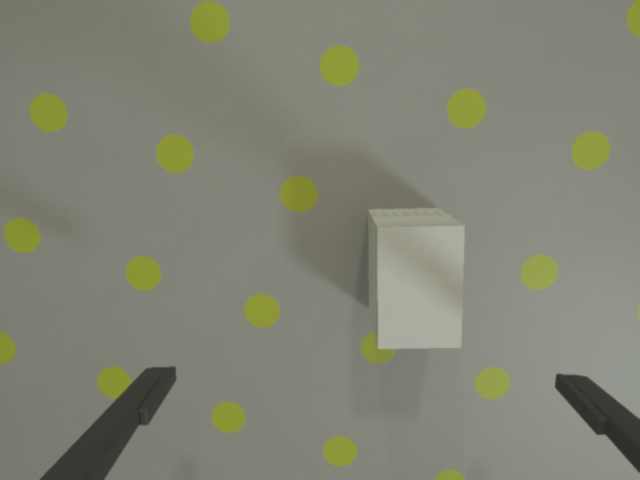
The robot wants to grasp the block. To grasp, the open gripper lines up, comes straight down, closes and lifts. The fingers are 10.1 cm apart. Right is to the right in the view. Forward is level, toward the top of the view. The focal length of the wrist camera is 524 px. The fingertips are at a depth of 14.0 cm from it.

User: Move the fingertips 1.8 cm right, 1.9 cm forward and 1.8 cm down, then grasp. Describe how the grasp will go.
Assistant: It's held firmly, and lifts cleanly.

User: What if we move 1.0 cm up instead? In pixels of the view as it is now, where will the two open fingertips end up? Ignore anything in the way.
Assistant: [164, 391] and [572, 399]

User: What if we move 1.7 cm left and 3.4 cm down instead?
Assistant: [156, 327] and [460, 332]
